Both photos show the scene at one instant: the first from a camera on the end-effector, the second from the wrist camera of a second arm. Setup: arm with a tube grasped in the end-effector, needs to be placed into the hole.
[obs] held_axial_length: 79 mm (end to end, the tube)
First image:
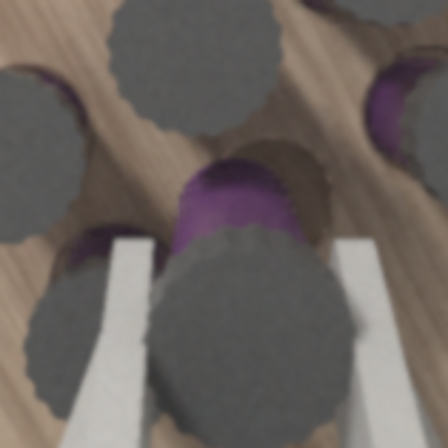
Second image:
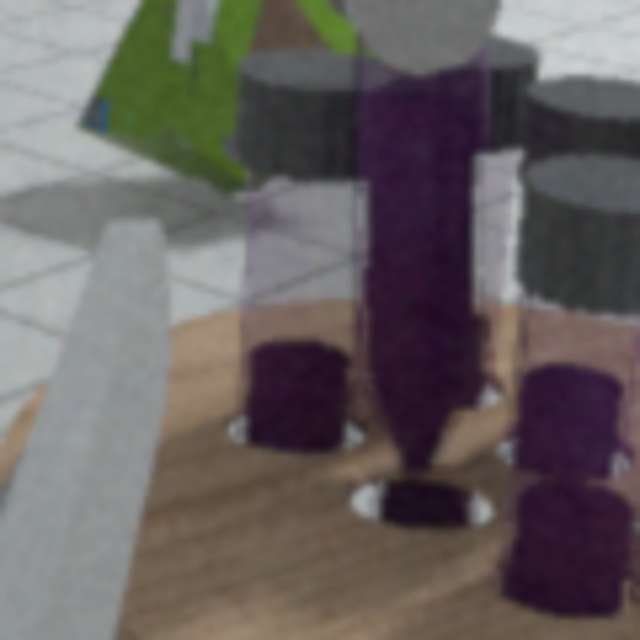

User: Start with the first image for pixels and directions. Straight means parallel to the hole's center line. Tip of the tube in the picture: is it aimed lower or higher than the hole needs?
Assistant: higher
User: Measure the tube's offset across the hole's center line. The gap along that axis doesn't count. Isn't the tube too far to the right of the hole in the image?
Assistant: No
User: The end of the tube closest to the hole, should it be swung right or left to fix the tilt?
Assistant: It should be swung left.
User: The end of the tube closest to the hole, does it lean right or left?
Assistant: It leans right.
